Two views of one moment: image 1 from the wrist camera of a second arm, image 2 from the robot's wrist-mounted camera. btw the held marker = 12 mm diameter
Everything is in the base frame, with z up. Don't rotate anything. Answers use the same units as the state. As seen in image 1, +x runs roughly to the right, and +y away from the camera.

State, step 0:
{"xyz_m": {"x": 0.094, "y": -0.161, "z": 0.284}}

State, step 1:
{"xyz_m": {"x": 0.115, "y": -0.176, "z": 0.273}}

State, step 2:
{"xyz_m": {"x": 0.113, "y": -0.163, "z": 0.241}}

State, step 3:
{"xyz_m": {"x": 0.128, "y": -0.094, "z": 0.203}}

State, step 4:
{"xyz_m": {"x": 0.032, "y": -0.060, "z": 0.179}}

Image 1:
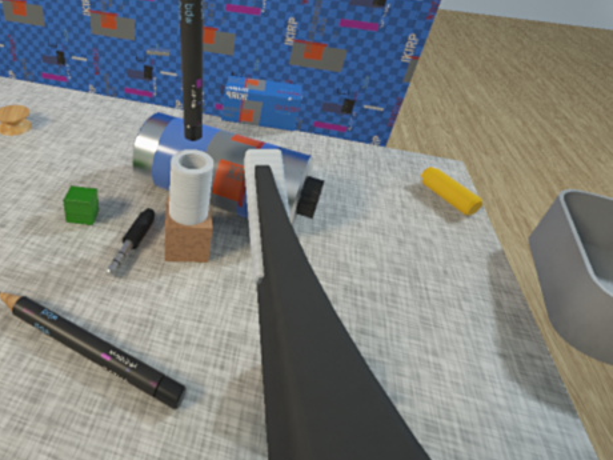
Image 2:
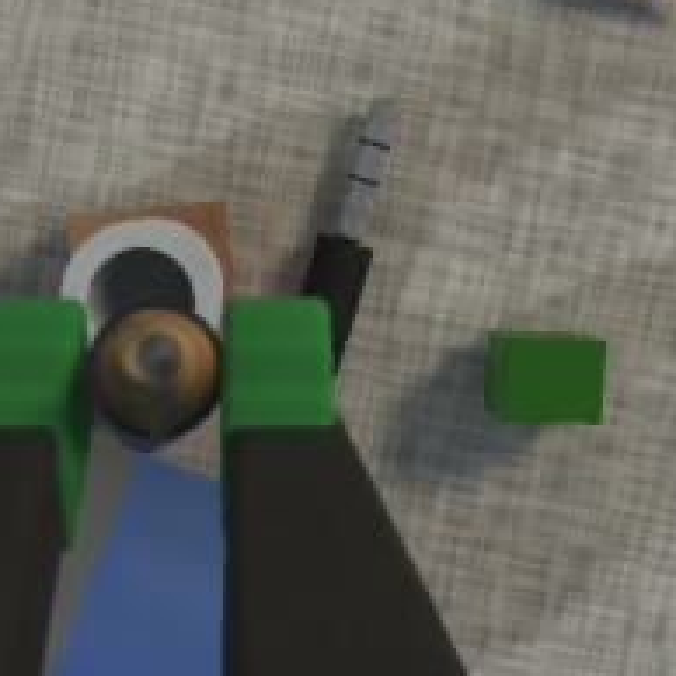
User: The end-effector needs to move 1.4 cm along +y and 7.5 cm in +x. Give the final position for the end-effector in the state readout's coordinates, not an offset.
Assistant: {"x": 0.107, "y": -0.046, "z": 0.179}
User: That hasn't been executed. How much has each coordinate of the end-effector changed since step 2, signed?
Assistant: {"x": -0.081, "y": 0.103, "z": -0.062}
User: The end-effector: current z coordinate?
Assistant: 0.179
